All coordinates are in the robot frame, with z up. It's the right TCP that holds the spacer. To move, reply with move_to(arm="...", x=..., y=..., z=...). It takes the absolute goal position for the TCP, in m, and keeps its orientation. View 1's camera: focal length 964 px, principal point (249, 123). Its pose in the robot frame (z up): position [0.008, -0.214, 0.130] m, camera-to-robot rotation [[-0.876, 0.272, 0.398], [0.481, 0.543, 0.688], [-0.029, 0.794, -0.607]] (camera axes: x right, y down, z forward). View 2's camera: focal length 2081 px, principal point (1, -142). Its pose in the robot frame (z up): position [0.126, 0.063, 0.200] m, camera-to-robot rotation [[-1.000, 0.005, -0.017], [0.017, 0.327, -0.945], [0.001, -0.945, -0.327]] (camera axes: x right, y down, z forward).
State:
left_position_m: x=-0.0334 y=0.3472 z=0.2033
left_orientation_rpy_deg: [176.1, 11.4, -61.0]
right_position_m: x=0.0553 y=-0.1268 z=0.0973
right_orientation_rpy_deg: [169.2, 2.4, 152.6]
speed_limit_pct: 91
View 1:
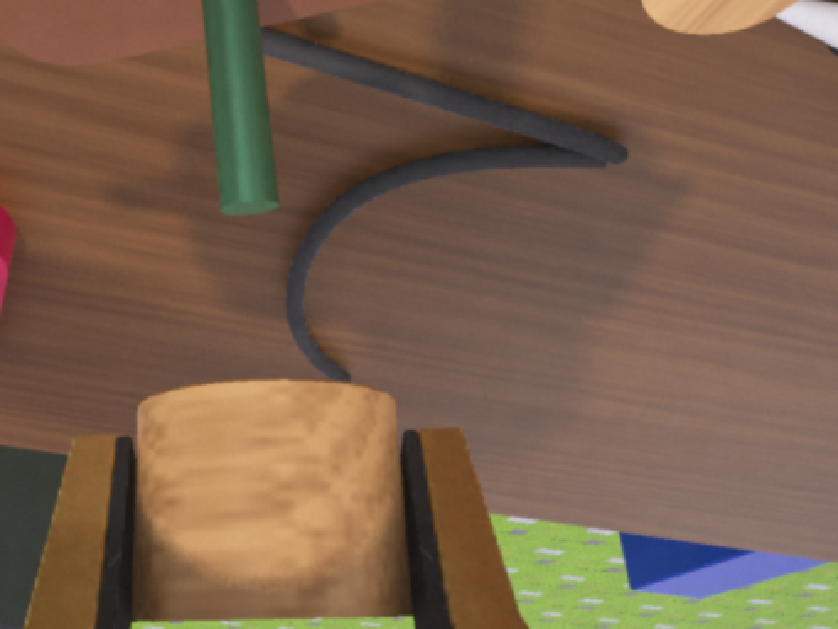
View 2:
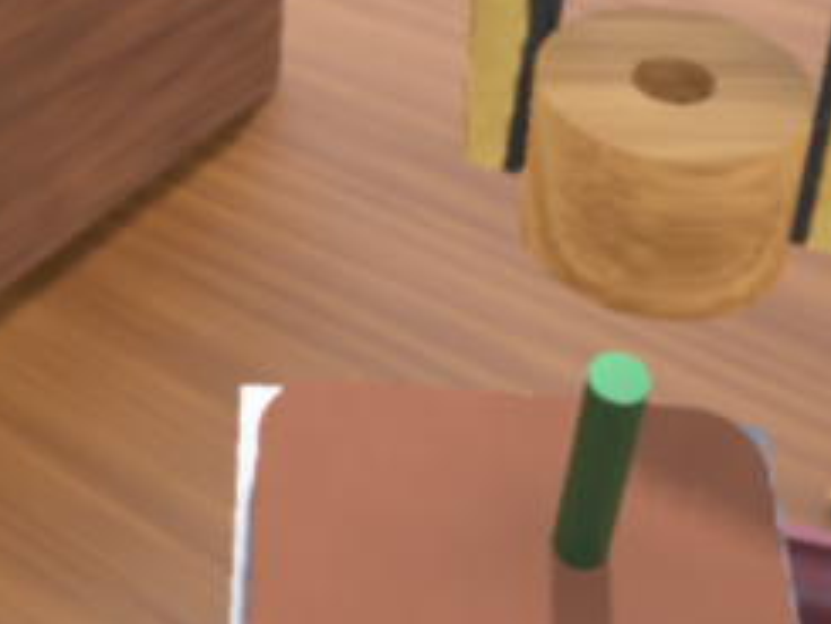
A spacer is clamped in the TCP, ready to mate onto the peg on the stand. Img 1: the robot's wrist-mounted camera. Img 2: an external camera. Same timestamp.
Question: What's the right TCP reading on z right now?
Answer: 0.0973 m
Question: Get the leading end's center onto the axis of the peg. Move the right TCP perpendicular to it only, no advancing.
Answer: move_to(arm="right", x=0.0560, y=-0.1250, z=0.0966)
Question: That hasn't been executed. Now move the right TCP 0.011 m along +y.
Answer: move_to(arm="right", x=0.0553, y=-0.1158, z=0.0973)
